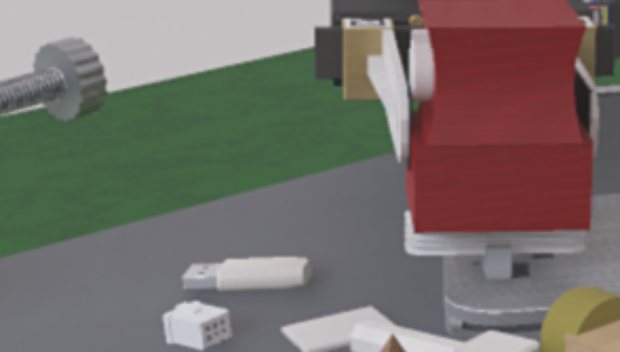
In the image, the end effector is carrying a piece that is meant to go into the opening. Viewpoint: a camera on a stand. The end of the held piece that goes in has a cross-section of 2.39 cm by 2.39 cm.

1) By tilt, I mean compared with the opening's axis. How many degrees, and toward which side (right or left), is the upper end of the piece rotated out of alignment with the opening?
6° to the right
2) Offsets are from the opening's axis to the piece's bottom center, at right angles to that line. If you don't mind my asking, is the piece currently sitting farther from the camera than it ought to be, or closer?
closer
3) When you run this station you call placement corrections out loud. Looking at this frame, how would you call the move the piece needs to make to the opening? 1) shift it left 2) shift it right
2
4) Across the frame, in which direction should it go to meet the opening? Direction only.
right
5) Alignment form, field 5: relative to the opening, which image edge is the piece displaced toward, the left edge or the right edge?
Left edge
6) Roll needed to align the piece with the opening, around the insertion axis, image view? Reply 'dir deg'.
cw 5
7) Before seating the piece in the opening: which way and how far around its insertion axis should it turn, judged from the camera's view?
clockwise 5°
